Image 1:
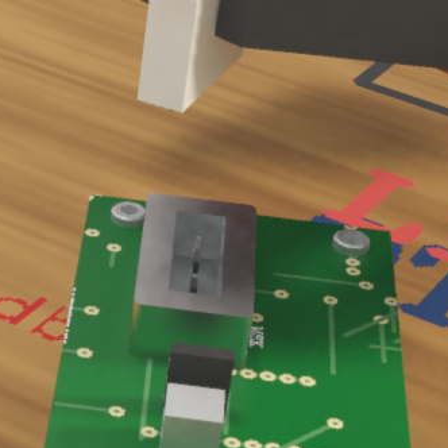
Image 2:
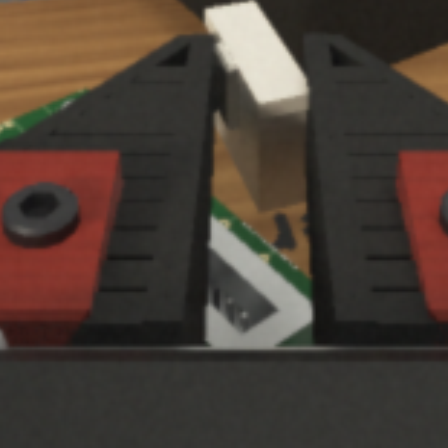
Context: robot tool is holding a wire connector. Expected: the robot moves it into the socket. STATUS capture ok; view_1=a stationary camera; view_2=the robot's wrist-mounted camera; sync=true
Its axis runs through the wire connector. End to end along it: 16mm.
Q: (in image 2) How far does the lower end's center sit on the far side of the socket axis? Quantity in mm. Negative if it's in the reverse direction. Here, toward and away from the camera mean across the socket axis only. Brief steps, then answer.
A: Image 2: lower end at (256, 160), socket at (215, 279)
Image 1: lower end at (191, 79), socket at (197, 252)
Let g be the gap along the axis, d the offset away from image 2's camera, and s the offset to the right in image 2
s ≈ 5.4 mm
In image 2 it looks 13.3 mm out along the axis: 0.7 g + 0.72 d - 0.02 s = 13.3
In image 1 it looks 19.5 mm out along the axis: 0.86 g - 0.41 d + 0.3 s = 19.5
Solving: g = 20.3 mm, d = -1.1 mm
Answer: -1.1
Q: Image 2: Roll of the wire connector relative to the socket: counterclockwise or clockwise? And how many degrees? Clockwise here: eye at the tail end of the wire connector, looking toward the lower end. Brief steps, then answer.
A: Across its lower end, its midline runs from (234, 165) to (278, 155)
Matched to the socket, that would run from (238, 170) to (274, 151)
So it's rolled about 21° clockwise
Answer: clockwise, 21°
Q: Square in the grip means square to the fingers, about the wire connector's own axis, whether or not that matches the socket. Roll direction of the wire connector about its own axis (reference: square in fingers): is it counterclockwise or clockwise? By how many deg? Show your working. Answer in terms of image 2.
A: Across its lower end, its midline runs from (234, 165) to (278, 155)
Square in the fingers, that would run from (233, 160) to (280, 160)
So it's rolled about 19° counterclockwise
Answer: counterclockwise, 19°
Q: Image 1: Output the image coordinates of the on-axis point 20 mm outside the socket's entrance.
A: (220, 101)
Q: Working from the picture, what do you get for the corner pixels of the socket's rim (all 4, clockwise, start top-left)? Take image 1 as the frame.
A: (176, 210), (225, 216), (221, 296), (168, 289)
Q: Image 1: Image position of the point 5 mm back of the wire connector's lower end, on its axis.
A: (196, 39)
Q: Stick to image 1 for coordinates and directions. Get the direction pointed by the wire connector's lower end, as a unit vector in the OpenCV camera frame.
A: [-0.08, 0.81, 0.58]
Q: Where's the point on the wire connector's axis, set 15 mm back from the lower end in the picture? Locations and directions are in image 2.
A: (256, 53)
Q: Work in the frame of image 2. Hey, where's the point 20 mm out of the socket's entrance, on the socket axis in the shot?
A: (211, 158)
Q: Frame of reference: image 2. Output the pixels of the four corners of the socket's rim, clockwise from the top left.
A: (154, 250), (191, 229), (279, 310), (241, 334)
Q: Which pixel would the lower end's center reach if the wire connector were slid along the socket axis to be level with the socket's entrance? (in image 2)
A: (256, 284)
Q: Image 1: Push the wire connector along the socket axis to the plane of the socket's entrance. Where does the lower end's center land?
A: (169, 231)
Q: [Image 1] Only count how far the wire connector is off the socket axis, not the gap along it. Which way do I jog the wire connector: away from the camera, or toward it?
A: toward
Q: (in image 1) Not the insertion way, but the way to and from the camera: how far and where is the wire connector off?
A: 4.0 mm too far from the camera
